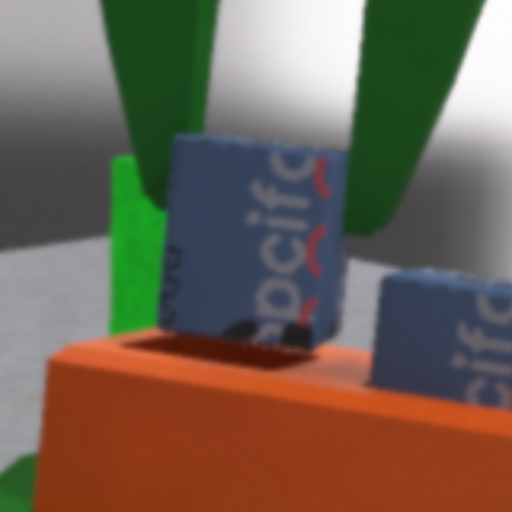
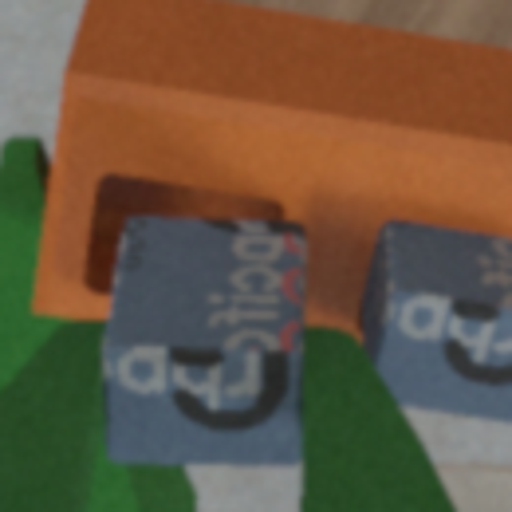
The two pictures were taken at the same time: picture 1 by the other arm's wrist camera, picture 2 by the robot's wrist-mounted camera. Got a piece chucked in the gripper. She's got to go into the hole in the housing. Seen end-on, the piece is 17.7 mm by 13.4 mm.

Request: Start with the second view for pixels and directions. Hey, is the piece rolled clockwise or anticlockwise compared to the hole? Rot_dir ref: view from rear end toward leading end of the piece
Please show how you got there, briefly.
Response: Across its leading end, its midline runs from (131, 269) to (298, 274)
Matched to the hole, that would run from (132, 259) to (297, 284)
So it's rolled about 9° anticlockwise
So: Anticlockwise
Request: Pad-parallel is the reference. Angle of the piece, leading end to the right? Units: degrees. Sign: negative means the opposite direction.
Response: 0
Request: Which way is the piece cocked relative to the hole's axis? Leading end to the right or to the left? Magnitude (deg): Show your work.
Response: Leading end at (215, 272)
20 mm back along its center line: (203, 403)
If it were straight, that would be at (202, 399)
The difference has a component of 1.8 px to the right
At about 11.18 px/mm, that's 1.8 / 11.18 = 0.2 mm
Its rear end leans asin(0.2 / 20) = 1° that way, so its leading end points to the left
So: Left, 1 degree
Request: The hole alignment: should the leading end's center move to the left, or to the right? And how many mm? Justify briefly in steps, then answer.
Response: Leading end at (215, 272), hole at (182, 247)
Gap along the axis ≈ 2.6 mm
Pushed straight in, it lands at (216, 257)
Its miss has a component of 34.5 px to the right
Scale that way ≈ 9.91 px/mm
Offset = 34.5 / 9.91 = 3.5 mm
So: Left, 3.5 mm
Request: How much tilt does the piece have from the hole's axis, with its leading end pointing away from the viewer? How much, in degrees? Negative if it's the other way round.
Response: -1
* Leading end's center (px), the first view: (251, 333)
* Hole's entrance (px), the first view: (221, 351)
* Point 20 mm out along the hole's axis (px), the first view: (240, 173)
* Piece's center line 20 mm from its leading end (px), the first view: (269, 153)
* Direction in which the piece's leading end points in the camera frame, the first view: [-0.12, 0.99, 0.10]
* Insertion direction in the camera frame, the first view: [-0.12, 0.99, 0.07]
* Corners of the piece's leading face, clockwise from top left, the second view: (130, 218), (300, 222), (297, 324), (133, 319)
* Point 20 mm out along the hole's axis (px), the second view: (166, 370)
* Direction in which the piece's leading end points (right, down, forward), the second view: [0.02, -0.49, 0.87]
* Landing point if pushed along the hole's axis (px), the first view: (248, 356)
